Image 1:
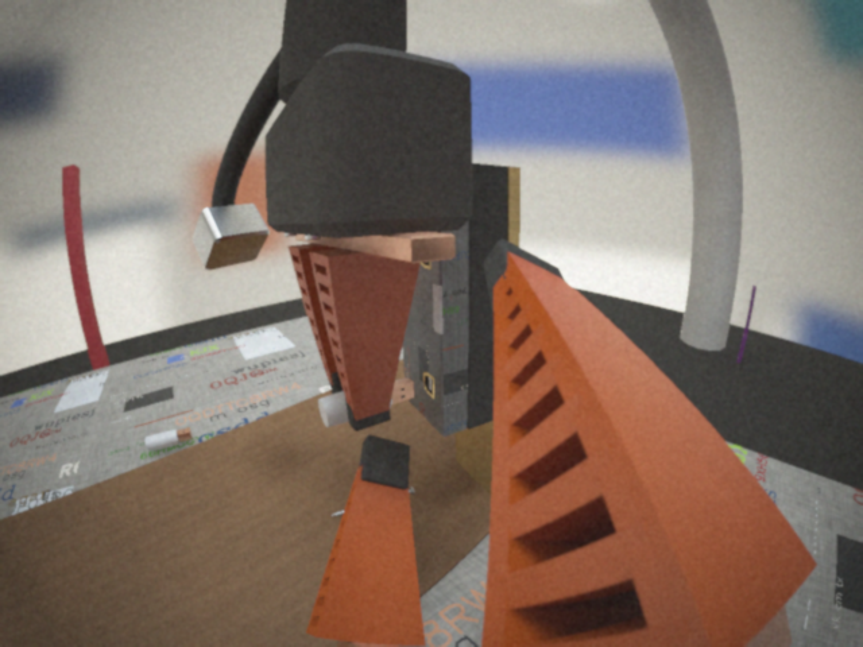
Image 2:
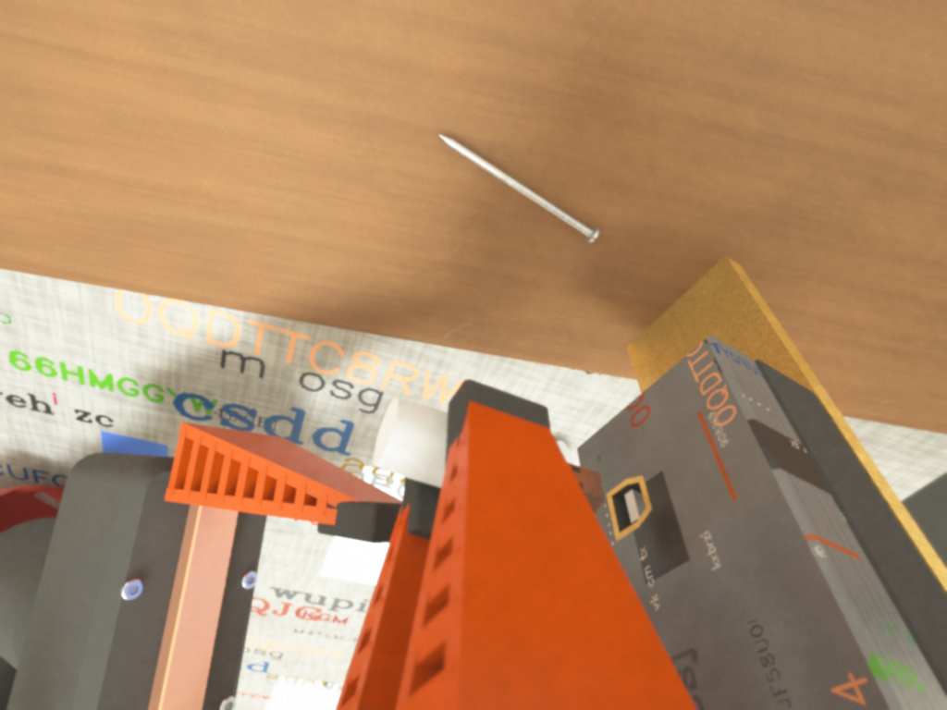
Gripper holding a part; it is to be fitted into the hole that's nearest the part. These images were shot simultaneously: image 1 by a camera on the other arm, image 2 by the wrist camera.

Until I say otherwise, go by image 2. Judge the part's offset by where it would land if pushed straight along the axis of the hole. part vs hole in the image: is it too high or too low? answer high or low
low
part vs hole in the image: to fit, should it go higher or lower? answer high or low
high
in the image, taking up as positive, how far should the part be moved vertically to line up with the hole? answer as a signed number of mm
+1.1 mm
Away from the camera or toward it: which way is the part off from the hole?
toward
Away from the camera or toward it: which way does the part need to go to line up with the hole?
away
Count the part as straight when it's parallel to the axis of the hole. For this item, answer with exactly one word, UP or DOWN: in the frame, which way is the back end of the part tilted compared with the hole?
DOWN
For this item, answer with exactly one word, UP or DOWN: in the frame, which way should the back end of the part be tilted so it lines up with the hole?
UP
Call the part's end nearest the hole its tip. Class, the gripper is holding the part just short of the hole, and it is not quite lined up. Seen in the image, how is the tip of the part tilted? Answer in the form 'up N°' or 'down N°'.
up 4°
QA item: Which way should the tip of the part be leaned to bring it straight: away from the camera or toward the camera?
The tip should be leaned 4° away from the camera.
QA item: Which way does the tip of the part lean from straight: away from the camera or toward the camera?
The tip leans 4° toward the camera.
